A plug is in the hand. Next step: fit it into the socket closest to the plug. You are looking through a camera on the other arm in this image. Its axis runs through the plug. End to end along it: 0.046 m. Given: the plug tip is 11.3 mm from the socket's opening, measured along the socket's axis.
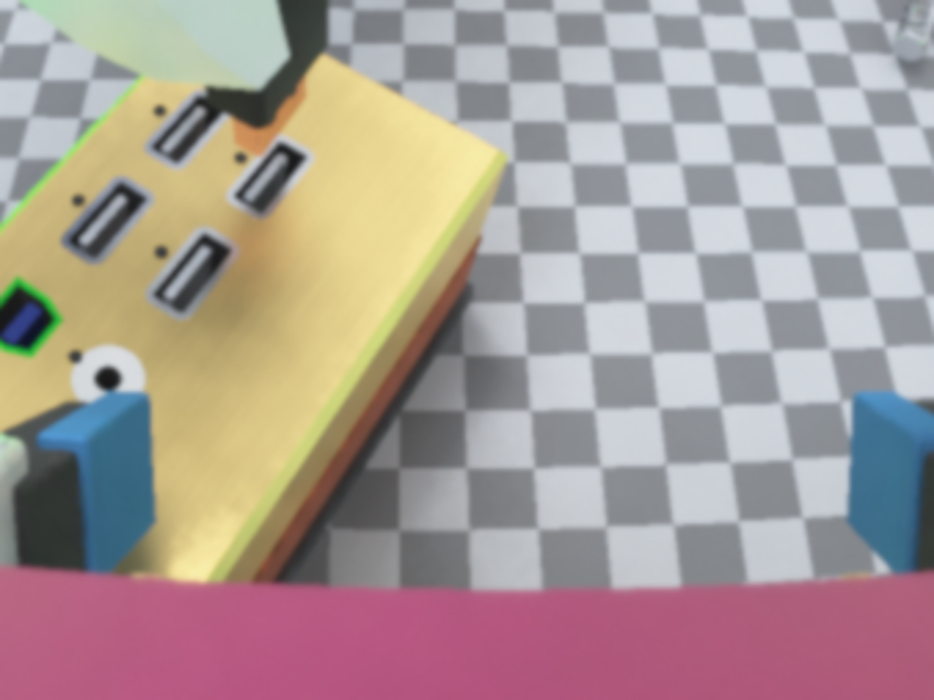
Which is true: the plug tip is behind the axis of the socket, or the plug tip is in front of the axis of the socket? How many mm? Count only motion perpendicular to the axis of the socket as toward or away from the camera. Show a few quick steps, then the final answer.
Leading end at [271, 120], socket at [271, 176]
Gap along the axis ≈ 11.3 mm
Pushed straight in, it lands at [266, 167]
Its miss has a component of 8.8 px away from the viewer
Scale that way ≈ 5.56 px/mm
Offset = 8.8 / 5.56 = 1.6 mm
Answer: 1.6 mm behind
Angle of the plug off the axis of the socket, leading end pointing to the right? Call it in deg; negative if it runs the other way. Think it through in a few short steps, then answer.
Leading end at [271, 120]
10 mm back along its center line: [268, 80]
If it were straight, that would be at [275, 74]
The difference has a component of 6.5 px to the left
At about 7.47 px/mm, that's 6.5 / 7.47 = 0.9 mm
Its rear end leans asin(0.9 / 10) = 5° that way, so its leading end points to the right
Answer: 5
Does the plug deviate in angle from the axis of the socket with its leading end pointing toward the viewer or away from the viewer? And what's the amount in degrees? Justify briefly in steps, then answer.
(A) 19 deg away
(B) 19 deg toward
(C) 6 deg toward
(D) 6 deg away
If it were straight, the plug would be seen about 38° from end-on
It's seen about 32° from end-on
Its rear end leans 38 - 32 = 6° toward the viewer, so its leading end points away from the viewer
Answer: D
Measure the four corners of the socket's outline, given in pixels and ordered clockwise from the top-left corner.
[279, 139], [309, 156], [262, 214], [231, 197]
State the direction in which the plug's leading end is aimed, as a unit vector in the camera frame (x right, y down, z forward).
[-0.13, 0.51, 0.85]
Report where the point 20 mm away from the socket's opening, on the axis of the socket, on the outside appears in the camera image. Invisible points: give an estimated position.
[280, 90]
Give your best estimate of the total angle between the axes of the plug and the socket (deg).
8
